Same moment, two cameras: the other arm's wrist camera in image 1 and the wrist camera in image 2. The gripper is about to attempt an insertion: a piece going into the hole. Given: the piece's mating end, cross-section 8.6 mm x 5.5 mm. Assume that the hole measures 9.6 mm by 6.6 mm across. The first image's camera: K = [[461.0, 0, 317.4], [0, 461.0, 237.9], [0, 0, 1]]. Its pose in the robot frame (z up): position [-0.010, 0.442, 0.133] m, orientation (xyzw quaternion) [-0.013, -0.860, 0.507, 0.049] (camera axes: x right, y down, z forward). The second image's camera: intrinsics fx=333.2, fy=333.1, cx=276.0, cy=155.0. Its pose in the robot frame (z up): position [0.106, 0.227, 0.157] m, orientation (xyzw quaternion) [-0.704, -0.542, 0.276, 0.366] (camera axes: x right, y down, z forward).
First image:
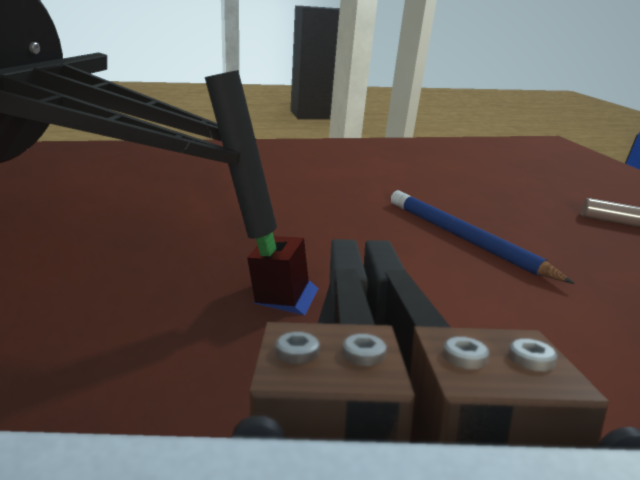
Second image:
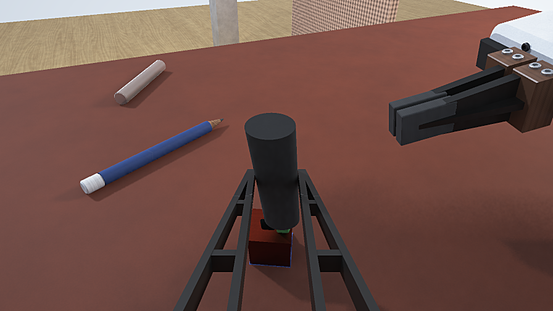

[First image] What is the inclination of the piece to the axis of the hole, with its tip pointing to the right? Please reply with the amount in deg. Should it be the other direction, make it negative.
+6

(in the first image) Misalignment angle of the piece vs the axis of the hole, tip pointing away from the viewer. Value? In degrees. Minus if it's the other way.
-6

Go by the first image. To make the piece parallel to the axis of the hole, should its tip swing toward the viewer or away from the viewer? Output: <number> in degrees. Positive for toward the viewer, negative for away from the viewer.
-6

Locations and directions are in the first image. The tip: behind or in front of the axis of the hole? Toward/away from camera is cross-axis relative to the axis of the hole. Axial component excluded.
in front

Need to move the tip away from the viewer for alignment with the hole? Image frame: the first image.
yes

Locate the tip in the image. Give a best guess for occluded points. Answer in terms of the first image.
(268, 252)

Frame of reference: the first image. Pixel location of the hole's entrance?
(278, 246)

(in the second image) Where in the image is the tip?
(283, 228)

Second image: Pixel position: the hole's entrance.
(268, 224)

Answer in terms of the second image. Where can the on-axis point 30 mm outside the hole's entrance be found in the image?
(267, 187)

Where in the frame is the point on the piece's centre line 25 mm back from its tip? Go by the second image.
(280, 203)

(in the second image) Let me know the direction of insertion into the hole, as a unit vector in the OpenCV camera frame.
[0.01, 0.71, 0.70]

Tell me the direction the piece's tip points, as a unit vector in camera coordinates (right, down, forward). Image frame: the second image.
[0.07, 0.61, 0.79]

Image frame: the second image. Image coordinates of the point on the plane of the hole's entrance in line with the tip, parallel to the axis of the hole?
(283, 228)

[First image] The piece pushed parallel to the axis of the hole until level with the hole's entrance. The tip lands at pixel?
(268, 253)
